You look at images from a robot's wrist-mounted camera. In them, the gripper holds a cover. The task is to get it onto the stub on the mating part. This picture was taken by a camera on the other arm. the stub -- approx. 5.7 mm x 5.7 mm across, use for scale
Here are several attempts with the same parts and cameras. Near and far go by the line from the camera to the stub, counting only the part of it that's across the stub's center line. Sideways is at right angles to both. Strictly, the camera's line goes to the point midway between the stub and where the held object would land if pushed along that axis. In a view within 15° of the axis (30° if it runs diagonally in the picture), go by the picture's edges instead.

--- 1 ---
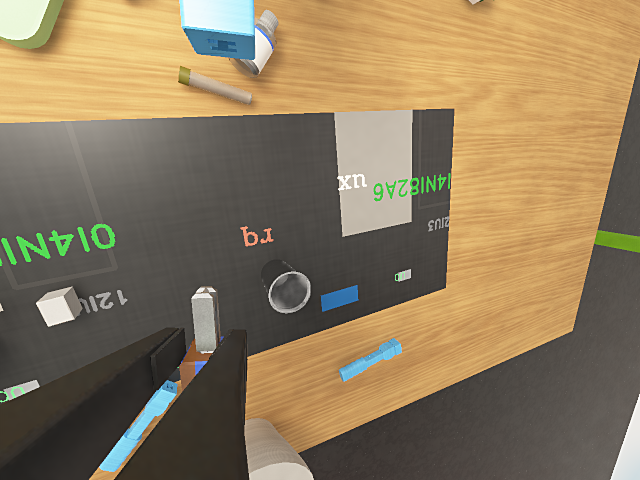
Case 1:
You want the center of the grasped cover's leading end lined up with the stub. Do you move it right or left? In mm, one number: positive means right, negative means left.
-9
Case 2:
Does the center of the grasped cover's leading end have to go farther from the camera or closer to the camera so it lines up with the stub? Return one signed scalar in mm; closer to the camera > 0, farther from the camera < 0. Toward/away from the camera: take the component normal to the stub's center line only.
-4
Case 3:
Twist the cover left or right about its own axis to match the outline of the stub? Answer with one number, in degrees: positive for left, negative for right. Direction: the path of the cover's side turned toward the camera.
5.3
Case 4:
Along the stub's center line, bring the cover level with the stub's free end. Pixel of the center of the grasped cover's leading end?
(236,292)
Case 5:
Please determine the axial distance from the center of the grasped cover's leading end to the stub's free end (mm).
62 mm

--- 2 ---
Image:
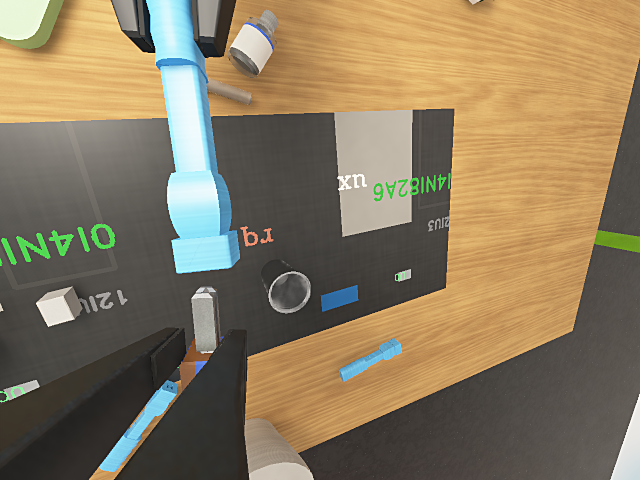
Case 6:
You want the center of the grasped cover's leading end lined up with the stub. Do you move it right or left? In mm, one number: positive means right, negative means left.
-2
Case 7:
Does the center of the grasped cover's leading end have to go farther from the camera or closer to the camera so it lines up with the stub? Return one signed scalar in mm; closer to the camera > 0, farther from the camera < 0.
2
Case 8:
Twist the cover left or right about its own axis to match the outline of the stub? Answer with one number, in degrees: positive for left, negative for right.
0.0
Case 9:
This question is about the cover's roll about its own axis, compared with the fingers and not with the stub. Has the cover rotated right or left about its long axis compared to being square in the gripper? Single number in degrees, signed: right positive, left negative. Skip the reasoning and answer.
-0.3
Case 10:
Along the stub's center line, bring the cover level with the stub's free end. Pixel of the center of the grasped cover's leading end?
(212,286)
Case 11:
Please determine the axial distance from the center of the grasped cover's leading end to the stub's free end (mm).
7 mm

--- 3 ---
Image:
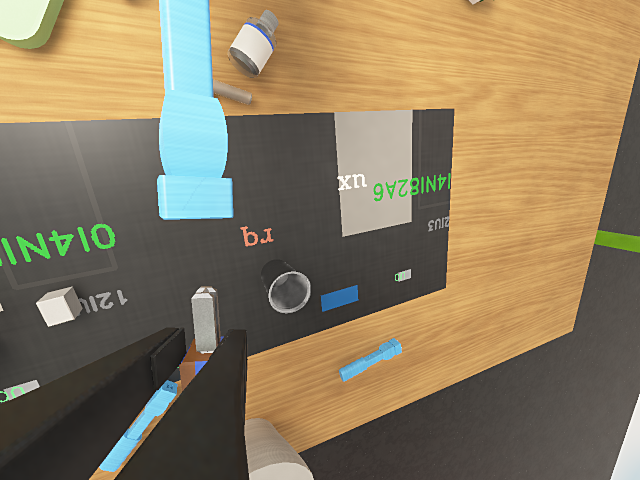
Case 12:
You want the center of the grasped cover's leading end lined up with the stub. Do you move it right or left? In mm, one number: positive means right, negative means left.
1
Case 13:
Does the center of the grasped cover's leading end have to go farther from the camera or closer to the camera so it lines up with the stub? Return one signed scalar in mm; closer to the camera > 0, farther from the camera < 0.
-9
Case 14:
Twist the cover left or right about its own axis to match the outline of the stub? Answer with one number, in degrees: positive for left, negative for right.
25.1
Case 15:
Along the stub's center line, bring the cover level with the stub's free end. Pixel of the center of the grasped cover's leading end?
(203,303)
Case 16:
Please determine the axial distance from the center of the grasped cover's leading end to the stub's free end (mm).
23 mm

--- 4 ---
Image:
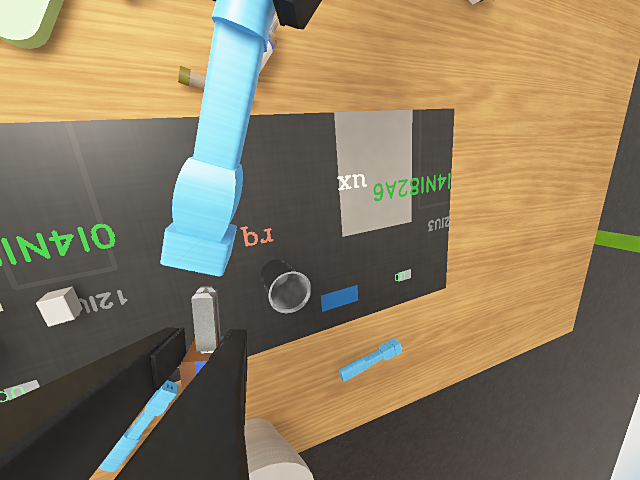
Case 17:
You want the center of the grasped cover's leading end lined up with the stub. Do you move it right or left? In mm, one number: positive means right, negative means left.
1
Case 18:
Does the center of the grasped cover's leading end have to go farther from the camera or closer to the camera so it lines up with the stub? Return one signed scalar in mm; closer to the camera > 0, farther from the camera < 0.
-4
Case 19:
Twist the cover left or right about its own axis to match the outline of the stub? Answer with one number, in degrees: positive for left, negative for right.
2.3
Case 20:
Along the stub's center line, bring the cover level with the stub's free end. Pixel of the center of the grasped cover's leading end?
(202,295)
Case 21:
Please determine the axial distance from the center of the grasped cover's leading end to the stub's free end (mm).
11 mm

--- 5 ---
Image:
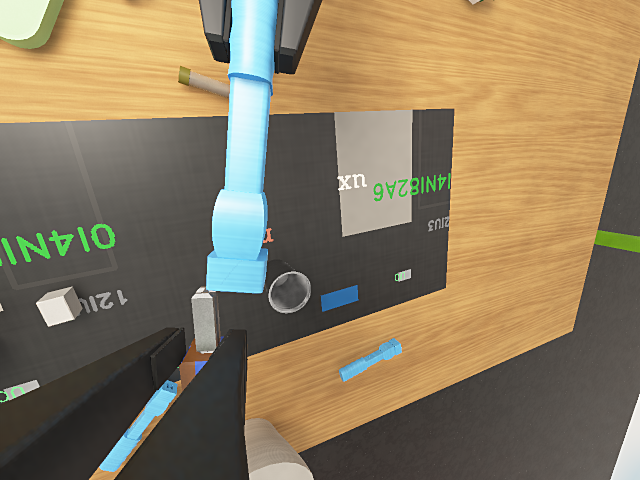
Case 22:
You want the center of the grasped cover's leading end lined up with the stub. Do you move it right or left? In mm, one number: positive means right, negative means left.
-9
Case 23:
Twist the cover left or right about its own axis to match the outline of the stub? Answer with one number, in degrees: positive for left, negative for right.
0.2
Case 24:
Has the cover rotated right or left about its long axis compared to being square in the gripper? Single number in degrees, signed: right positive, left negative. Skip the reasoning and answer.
0.0
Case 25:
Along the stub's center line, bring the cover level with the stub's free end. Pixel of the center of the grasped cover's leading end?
(238,290)
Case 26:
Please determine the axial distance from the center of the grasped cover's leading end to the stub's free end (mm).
2 mm

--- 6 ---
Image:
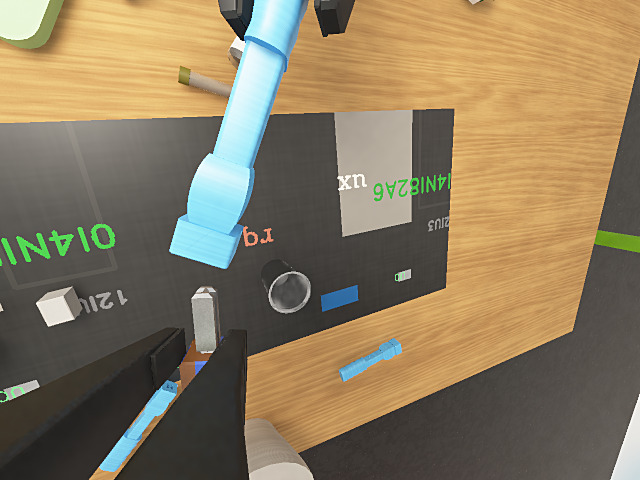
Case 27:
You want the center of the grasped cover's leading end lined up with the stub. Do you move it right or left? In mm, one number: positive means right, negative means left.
-1
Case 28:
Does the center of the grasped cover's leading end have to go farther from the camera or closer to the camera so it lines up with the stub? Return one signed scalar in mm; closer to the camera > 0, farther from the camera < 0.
-1
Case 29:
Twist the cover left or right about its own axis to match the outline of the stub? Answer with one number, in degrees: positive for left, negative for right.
1.1
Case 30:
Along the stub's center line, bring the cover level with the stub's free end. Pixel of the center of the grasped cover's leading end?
(208,290)
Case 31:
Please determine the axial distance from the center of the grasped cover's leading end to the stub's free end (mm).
11 mm

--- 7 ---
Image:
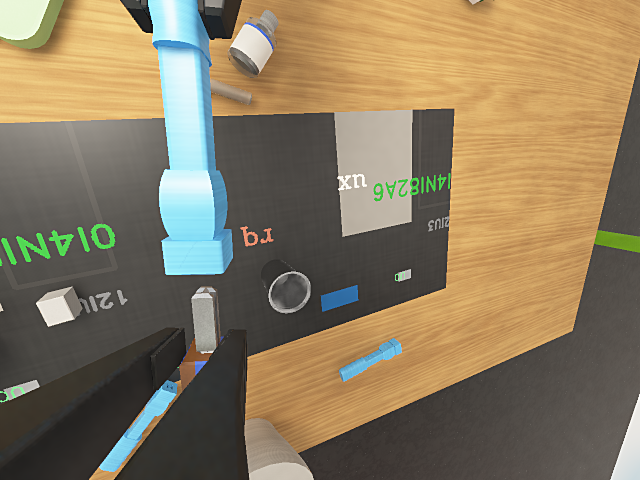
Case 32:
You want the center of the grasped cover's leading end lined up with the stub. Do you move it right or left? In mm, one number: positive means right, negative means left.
0
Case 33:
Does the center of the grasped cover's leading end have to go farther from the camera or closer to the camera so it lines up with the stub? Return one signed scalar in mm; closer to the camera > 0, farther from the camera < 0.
0
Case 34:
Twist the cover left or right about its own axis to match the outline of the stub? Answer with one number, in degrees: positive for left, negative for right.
0.0
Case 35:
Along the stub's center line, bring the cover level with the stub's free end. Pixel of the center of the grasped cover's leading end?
(204,289)
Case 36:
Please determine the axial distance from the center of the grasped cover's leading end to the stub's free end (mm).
7 mm

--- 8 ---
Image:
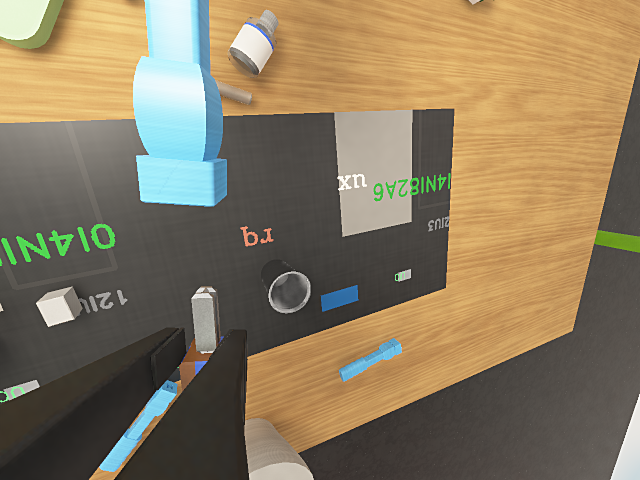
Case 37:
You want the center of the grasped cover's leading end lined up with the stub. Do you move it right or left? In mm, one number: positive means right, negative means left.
2
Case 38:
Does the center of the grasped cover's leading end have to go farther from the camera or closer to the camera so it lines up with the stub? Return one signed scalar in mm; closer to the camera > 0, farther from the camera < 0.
-11
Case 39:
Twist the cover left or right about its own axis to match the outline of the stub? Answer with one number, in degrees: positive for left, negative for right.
0.4
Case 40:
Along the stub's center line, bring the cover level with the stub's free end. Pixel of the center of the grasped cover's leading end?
(198,307)
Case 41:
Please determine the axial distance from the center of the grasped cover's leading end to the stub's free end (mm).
27 mm
